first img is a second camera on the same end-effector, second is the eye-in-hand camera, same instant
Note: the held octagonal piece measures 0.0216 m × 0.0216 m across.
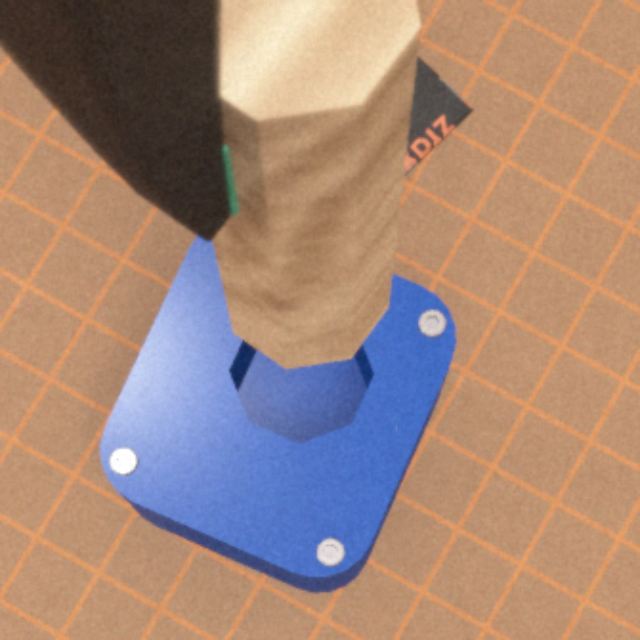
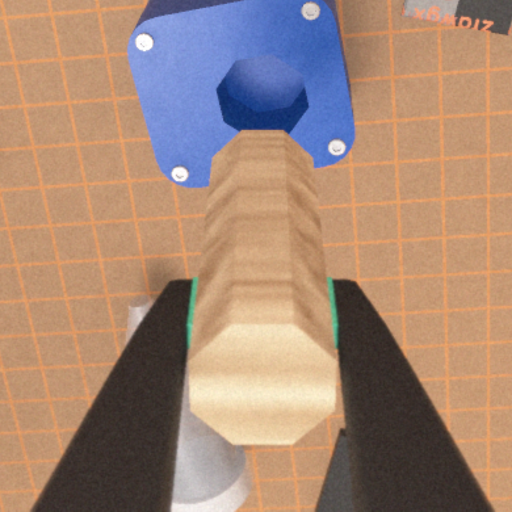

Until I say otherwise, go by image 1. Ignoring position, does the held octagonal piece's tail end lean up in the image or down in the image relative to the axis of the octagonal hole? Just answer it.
up
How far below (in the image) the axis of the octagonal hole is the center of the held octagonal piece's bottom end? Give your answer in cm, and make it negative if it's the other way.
-0.1
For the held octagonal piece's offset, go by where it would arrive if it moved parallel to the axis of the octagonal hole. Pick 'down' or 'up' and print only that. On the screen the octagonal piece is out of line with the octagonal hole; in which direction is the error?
up
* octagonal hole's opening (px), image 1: [301, 372]
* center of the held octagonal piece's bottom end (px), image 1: [305, 289]
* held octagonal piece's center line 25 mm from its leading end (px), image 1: [301, 218]
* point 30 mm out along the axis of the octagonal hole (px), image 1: [297, 323]
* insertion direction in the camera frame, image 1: [0.00, 0.14, 0.99]
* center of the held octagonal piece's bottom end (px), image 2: [262, 176]
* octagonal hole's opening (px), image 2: [262, 98]
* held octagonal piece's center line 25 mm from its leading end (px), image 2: [262, 230]
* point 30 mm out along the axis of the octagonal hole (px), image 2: [257, 147]
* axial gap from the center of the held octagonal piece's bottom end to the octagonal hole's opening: 4.4 cm
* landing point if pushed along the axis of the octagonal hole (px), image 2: [269, 100]
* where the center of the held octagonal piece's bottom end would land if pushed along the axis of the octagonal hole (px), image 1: [310, 365]
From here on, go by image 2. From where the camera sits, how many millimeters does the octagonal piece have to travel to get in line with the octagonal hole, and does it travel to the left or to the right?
2 mm, to the left
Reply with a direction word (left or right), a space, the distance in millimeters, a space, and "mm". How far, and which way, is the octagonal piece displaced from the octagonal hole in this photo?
right 2 mm
